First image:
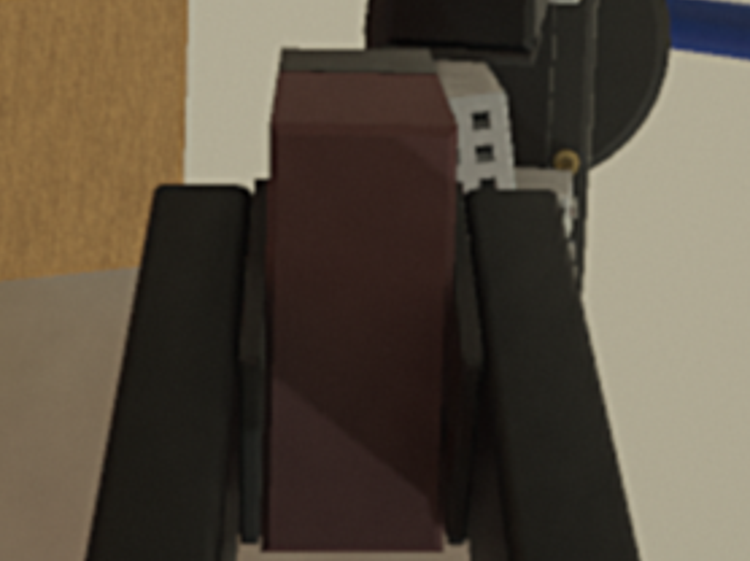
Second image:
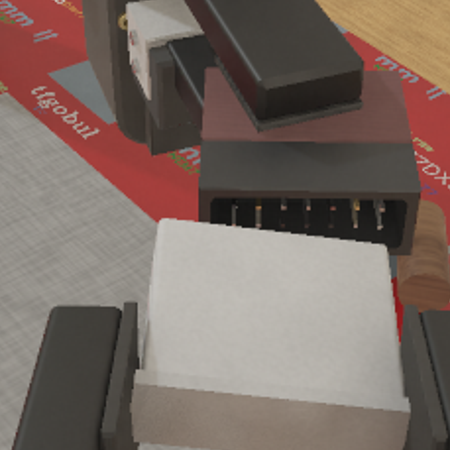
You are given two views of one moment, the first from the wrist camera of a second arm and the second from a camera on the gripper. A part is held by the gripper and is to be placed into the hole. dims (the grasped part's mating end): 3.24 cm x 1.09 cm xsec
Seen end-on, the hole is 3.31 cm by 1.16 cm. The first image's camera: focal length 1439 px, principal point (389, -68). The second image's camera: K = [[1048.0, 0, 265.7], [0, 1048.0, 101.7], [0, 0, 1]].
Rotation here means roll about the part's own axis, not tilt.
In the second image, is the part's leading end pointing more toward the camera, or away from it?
away

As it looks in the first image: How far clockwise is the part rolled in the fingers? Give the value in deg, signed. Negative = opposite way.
-8
